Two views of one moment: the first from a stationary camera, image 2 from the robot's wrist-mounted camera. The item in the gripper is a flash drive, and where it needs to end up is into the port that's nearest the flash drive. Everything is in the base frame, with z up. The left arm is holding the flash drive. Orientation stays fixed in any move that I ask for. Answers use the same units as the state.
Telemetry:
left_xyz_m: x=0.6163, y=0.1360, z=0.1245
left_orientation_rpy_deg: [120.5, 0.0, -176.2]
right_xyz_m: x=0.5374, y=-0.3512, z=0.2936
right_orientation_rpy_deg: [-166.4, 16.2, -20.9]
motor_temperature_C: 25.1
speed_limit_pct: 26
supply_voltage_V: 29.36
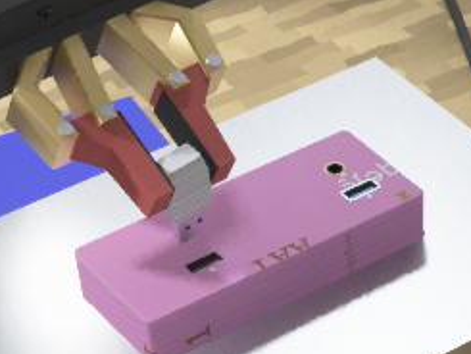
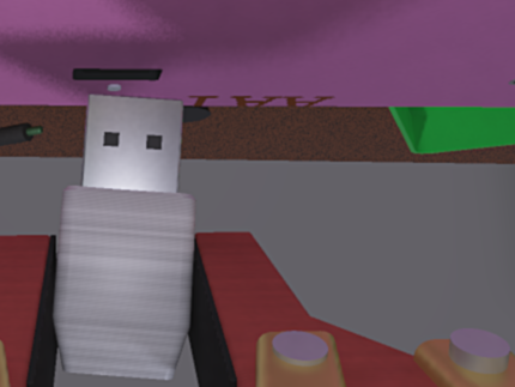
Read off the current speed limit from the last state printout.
26%

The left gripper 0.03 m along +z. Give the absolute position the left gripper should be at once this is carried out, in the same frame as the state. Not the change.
x=0.6163, y=0.1360, z=0.1545

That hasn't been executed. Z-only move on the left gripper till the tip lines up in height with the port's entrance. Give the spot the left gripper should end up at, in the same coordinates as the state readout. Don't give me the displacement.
x=0.6163, y=0.1360, z=0.1182
